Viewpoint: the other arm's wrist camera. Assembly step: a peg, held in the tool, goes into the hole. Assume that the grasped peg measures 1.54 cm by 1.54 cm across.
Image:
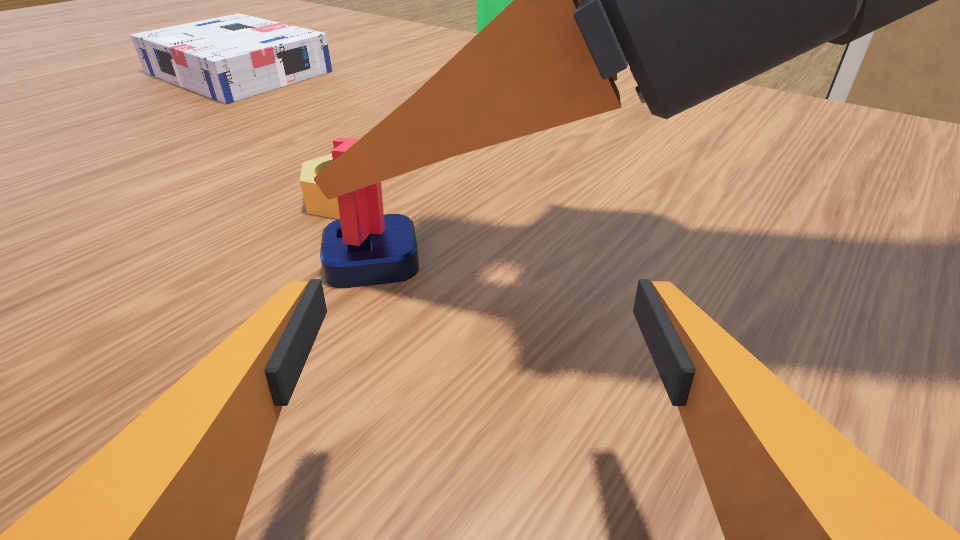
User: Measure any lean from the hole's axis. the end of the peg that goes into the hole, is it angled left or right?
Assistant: left
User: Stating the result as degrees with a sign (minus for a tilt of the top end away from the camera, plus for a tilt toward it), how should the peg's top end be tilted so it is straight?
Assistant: +7°
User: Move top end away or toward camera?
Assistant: toward
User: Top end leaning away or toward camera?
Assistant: away
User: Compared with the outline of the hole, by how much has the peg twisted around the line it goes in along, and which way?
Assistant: Clockwise, 22°.
